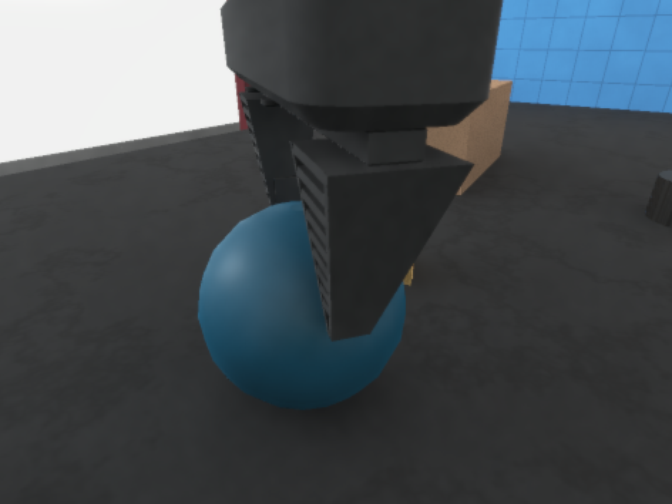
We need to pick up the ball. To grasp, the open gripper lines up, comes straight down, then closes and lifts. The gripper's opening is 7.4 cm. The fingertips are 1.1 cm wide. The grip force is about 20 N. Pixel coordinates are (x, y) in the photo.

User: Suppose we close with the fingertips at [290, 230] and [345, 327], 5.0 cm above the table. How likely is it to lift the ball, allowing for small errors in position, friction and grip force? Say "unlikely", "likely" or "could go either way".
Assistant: could go either way
